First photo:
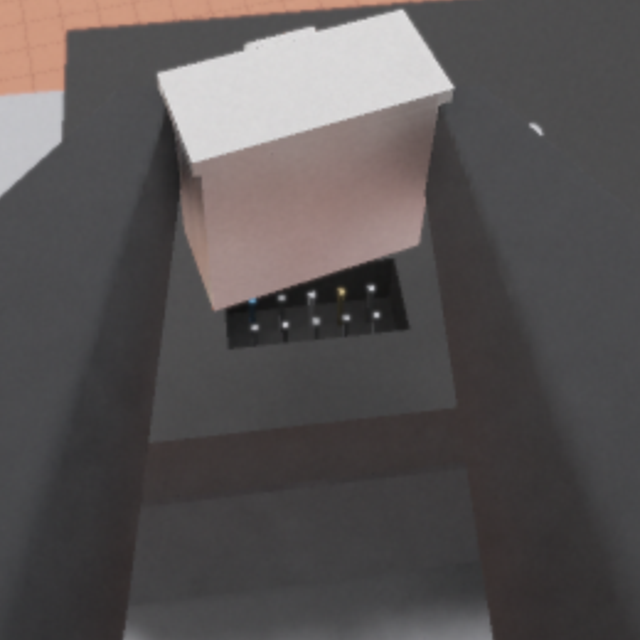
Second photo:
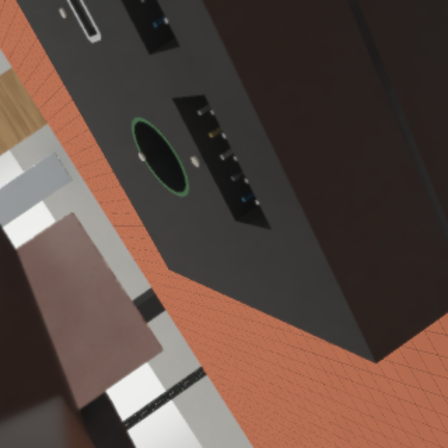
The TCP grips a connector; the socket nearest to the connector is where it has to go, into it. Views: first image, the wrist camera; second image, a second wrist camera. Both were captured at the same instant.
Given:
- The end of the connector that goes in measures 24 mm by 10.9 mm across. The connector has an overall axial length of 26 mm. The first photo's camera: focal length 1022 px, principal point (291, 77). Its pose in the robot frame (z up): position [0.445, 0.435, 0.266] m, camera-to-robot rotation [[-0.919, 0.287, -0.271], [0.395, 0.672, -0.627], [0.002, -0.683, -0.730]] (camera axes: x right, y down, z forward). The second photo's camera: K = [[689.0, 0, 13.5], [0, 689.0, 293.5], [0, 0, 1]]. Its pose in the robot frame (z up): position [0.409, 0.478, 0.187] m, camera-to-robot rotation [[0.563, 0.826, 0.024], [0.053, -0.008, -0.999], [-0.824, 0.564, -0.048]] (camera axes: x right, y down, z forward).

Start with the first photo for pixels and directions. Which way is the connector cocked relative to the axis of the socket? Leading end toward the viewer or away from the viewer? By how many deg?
0 degrees
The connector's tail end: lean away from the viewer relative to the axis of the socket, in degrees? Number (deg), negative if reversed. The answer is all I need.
0
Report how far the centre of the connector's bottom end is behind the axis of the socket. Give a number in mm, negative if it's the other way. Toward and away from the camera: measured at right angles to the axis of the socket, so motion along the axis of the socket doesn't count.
-7.9
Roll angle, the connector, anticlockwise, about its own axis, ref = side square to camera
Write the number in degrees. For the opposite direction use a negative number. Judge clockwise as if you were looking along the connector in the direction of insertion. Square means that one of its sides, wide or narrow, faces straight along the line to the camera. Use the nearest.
+22
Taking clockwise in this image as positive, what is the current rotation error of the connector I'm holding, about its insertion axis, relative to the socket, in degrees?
-14°
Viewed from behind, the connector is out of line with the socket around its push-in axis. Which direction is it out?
Counterclockwise
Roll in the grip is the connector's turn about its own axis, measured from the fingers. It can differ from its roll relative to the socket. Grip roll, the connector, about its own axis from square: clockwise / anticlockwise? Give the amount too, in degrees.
anticlockwise, 21 degrees
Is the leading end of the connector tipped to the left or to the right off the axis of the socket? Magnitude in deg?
0 degrees
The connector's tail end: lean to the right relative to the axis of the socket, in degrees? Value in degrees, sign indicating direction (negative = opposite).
0
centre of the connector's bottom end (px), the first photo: (301, 239)
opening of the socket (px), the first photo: (314, 302)
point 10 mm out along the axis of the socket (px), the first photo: (315, 261)
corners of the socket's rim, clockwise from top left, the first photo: (221, 275), (394, 257), (410, 329), (228, 349)
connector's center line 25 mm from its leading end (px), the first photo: (304, 89)
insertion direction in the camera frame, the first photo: [0.00, 0.68, 0.73]
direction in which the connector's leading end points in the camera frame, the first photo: [-0.01, 0.68, 0.73]
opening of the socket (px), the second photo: (221, 163)
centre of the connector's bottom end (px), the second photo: (110, 280)
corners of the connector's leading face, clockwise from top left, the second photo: (61, 217), (73, 211), (164, 349), (144, 342)
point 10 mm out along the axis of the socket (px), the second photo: (170, 197)
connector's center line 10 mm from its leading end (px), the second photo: (56, 318)
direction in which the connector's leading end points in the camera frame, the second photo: [0.83, -0.56, 0.05]
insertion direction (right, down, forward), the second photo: [0.82, -0.56, 0.05]
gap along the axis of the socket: 26.8 mm
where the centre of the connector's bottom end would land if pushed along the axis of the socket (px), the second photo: (254, 182)
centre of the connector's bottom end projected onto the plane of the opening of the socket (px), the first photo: (299, 354)
